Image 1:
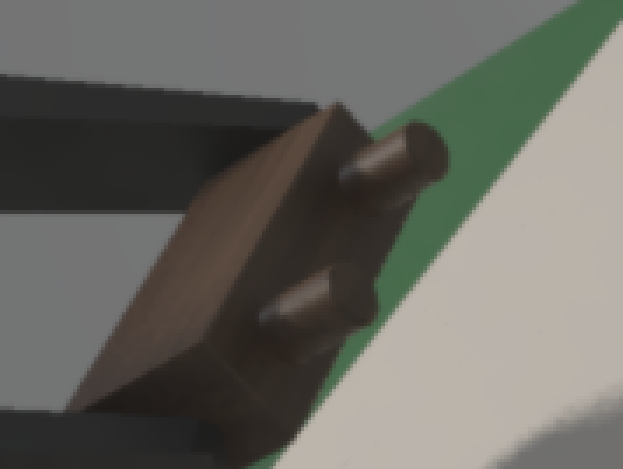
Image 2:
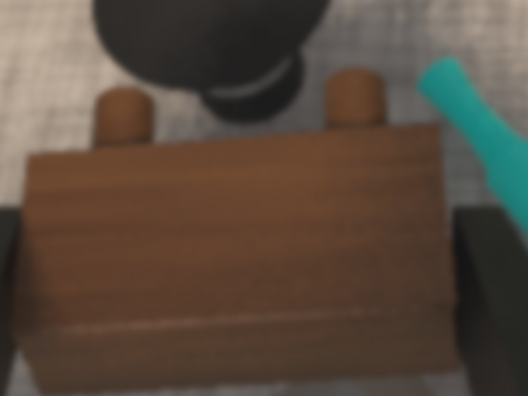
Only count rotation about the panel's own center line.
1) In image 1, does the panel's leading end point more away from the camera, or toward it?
toward
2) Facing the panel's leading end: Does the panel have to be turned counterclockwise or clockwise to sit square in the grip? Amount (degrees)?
counterclockwise, 8 deg
